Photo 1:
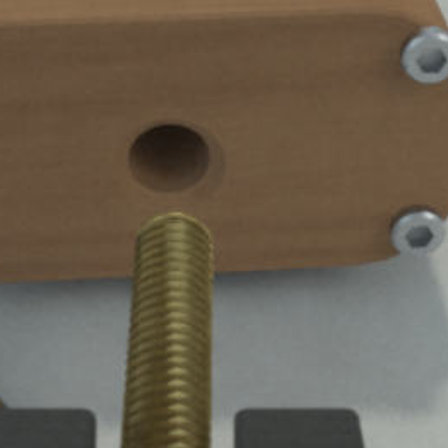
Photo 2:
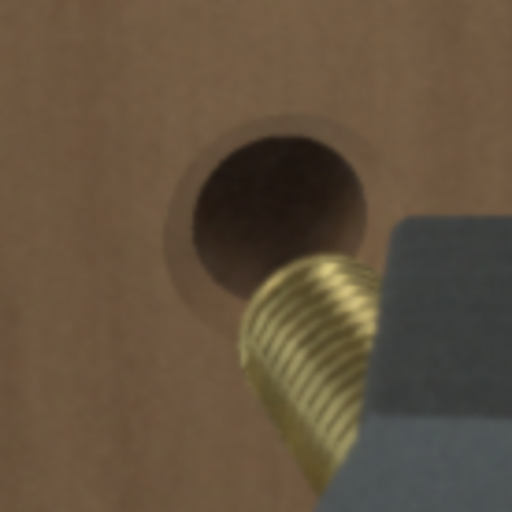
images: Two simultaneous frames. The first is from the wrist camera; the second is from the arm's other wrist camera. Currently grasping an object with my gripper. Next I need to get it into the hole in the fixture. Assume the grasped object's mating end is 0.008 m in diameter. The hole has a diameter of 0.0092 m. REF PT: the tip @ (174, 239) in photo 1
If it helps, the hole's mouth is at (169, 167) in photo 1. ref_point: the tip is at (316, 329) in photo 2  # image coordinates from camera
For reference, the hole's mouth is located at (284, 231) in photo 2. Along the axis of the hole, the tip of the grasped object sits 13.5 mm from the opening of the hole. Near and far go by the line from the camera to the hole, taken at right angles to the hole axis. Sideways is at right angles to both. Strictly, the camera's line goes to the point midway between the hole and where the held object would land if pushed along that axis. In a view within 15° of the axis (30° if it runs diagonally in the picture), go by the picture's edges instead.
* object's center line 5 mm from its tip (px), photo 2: (348, 375)
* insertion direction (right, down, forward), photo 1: [-0.07, -0.43, 0.90]

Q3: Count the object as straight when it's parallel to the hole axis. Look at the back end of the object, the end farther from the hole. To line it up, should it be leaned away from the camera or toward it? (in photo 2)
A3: Toward it

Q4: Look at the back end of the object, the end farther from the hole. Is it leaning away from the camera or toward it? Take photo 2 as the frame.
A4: Away
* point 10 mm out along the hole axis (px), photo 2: (314, 301)
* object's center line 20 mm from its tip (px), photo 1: (167, 400)

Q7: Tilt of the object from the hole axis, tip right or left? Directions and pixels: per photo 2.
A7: left

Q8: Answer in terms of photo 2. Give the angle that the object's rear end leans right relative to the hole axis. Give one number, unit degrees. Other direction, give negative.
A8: 6
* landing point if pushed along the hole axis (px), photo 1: (169, 164)
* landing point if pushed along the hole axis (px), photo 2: (276, 231)
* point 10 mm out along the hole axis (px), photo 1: (173, 222)
